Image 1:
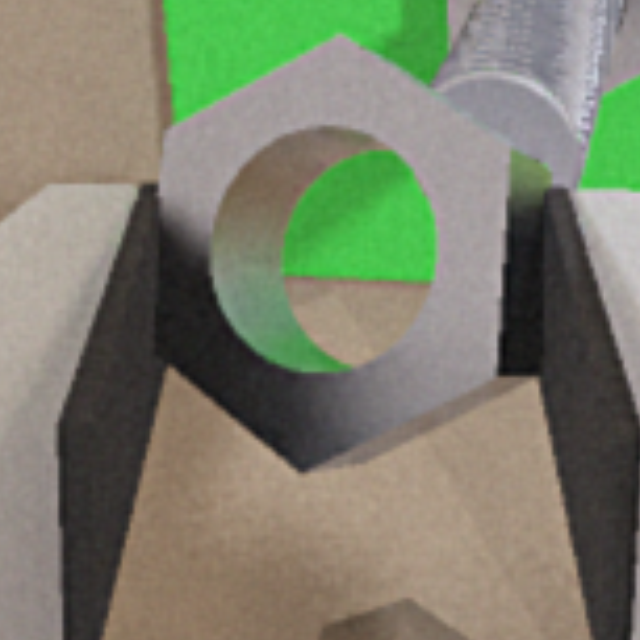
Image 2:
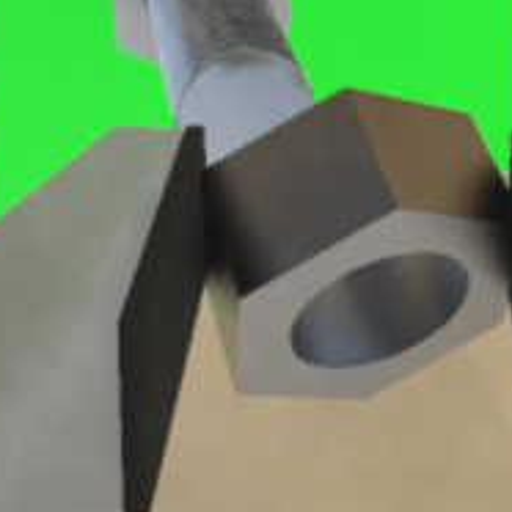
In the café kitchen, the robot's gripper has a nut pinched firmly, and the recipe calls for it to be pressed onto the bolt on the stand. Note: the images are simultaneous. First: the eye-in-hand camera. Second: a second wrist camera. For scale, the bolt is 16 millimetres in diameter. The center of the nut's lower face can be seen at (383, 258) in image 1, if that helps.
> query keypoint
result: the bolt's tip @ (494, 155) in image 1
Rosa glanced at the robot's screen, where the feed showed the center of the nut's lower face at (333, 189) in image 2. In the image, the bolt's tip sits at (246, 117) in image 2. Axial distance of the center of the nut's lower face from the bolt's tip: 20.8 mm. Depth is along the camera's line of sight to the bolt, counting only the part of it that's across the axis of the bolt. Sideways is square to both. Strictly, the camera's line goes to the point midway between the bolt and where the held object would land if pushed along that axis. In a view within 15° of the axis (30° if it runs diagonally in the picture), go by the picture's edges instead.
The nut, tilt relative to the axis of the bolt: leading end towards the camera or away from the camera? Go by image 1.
away
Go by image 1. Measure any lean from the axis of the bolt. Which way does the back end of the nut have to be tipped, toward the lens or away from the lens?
Away from the lens
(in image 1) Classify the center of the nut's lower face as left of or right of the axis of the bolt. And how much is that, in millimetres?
left, 4.9 mm
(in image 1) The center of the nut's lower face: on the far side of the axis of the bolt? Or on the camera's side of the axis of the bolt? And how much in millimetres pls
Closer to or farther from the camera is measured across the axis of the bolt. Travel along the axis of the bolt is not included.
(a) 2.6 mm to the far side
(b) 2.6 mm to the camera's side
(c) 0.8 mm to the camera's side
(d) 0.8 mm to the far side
a
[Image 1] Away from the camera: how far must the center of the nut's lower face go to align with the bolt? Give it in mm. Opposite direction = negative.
-2.6
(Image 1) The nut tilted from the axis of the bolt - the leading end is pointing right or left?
right
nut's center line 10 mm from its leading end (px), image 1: (339, 250)
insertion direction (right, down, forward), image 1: [0.22, -0.22, 0.95]
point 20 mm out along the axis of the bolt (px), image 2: (274, 197)
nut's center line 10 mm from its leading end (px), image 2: (367, 277)
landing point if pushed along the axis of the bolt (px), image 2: (296, 108)
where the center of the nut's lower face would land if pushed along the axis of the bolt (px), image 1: (432, 157)
